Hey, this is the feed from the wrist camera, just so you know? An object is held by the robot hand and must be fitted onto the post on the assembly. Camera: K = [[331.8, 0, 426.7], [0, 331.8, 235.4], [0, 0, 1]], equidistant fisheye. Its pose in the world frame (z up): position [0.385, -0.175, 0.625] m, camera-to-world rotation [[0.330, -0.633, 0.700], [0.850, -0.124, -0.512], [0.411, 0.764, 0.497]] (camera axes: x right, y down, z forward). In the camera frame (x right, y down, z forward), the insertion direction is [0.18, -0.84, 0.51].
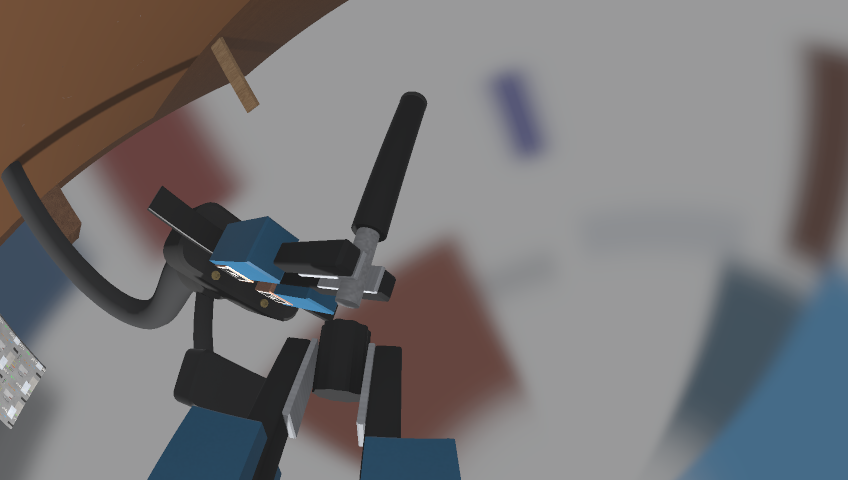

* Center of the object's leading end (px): [346, 329]
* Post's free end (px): [347, 303]
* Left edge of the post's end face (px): [334, 300]
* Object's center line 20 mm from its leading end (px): [339, 386]
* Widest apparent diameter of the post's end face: 26 px
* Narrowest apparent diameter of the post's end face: 7 px
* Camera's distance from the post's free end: 11.7 cm
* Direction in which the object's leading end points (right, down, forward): [-0.01, -0.75, 0.66]
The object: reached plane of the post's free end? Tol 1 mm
No
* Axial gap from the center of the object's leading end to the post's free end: 9.4 mm
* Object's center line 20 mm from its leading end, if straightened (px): [331, 387]
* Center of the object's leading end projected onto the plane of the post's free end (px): [353, 304]
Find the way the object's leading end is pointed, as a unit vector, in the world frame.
[0.94, -0.25, -0.25]
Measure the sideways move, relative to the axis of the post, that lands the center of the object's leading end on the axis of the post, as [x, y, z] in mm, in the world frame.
[-0.1, -3.0, -0.2]
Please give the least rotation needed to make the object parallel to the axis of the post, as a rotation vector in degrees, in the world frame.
[5, 4, 14]
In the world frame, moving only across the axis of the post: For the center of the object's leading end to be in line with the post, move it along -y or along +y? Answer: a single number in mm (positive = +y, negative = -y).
-3.0
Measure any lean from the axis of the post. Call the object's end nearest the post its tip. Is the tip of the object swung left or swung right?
It's swung left.
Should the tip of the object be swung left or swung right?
It should be swung right.
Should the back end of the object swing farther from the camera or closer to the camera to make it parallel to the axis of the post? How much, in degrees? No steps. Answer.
Farther, 13 degrees
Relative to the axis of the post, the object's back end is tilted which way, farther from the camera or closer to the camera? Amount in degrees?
Closer, 13 degrees
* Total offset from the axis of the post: 3.0 mm
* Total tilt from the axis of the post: 15 degrees
